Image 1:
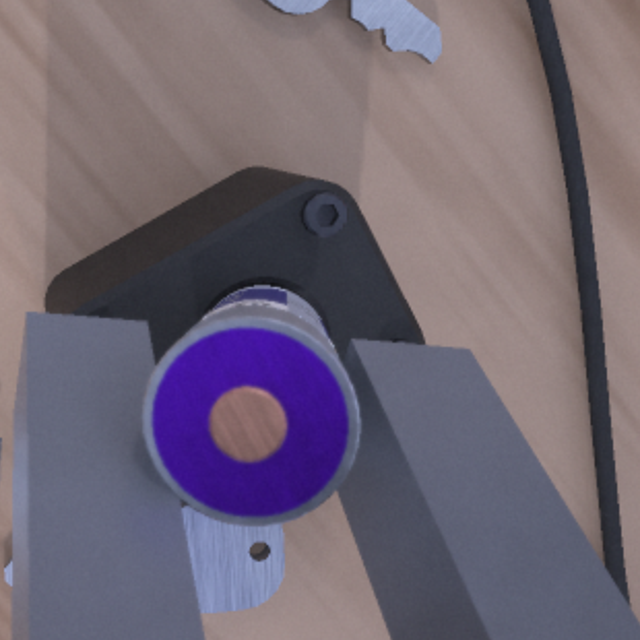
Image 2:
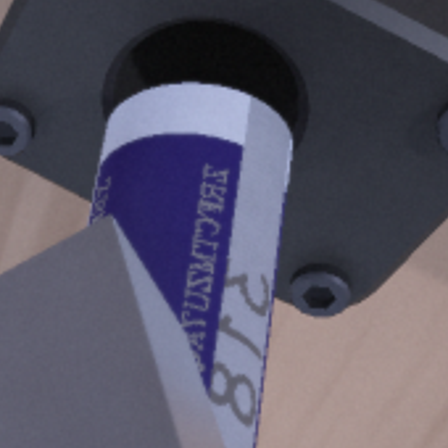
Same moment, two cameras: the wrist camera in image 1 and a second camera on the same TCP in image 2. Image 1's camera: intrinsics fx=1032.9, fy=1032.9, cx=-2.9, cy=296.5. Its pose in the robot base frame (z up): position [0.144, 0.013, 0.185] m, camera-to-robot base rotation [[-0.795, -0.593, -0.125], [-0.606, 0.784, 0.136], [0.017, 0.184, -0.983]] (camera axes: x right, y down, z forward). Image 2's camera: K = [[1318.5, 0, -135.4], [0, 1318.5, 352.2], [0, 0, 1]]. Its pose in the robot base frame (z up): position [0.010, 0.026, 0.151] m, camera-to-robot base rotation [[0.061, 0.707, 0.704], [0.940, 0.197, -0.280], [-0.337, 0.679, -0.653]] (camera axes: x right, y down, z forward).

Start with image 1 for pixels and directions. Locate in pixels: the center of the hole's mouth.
[262, 344]
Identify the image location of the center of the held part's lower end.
[262, 348]
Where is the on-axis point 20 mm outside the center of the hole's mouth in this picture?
[303, 379]
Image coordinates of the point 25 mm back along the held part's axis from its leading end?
[258, 368]
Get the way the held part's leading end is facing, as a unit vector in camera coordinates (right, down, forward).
[0.27, -0.05, 0.96]
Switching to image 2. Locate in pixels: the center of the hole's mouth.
[202, 107]
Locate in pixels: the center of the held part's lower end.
[197, 139]
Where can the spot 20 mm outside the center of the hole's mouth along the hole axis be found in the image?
[165, 229]
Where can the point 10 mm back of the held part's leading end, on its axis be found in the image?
[184, 222]
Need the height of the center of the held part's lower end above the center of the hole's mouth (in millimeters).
4.0 mm
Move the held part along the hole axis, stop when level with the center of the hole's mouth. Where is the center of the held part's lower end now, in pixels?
[204, 117]
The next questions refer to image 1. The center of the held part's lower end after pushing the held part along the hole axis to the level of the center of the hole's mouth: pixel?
[255, 341]
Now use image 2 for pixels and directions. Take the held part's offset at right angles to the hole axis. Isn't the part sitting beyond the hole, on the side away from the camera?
Yes
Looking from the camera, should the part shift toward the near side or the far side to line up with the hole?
Near side
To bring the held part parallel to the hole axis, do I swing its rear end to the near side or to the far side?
Near side
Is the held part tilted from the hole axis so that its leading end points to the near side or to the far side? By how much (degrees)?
Near side, 17.0°
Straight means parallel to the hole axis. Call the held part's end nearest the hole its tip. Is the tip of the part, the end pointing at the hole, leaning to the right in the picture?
No
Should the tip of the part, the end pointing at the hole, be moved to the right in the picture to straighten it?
Yes
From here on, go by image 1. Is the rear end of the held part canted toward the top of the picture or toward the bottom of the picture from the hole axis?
Up
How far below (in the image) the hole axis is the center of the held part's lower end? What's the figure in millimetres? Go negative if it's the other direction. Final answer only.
-0.4
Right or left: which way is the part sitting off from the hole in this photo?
left
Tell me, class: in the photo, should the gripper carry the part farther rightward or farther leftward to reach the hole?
It should carry it farther rightward.
